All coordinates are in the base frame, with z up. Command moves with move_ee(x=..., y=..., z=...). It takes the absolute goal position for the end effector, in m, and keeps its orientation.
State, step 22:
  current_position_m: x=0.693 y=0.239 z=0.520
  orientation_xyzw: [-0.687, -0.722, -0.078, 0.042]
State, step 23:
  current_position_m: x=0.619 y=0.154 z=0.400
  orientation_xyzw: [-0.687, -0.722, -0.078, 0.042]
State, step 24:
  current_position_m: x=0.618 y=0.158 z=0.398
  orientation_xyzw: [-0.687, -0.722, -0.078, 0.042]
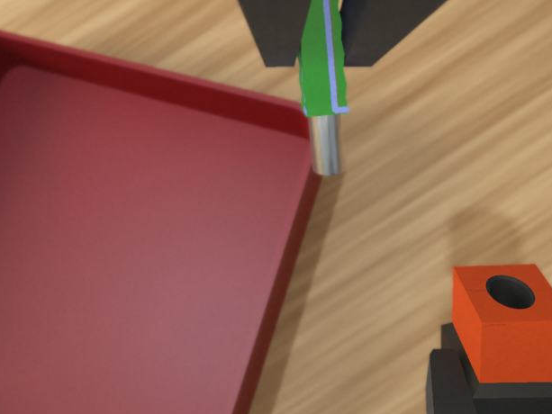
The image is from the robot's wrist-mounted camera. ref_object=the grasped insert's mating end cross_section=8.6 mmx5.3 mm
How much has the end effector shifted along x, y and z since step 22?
x=-0.075 y=-0.081 z=-0.122
